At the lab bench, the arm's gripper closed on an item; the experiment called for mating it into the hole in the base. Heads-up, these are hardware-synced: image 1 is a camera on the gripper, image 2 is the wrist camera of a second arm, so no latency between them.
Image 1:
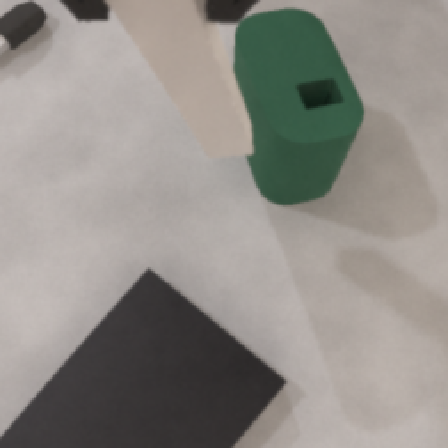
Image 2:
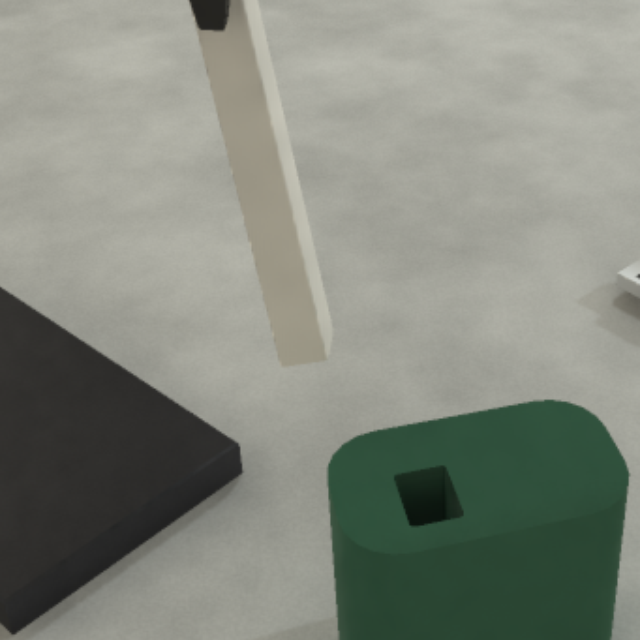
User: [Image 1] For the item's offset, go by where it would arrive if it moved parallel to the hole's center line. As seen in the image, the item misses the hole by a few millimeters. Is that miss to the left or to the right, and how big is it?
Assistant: To the left, 22.4 mm

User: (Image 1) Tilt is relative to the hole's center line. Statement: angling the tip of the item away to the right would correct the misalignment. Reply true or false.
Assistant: false

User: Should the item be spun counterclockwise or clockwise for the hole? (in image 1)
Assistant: Counterclockwise

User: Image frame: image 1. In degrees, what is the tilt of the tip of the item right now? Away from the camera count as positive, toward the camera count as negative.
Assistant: +12.0°

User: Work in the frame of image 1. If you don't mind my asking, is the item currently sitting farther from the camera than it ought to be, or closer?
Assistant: closer

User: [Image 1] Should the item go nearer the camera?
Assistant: No

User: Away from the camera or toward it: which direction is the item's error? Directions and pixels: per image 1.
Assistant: Toward the camera.
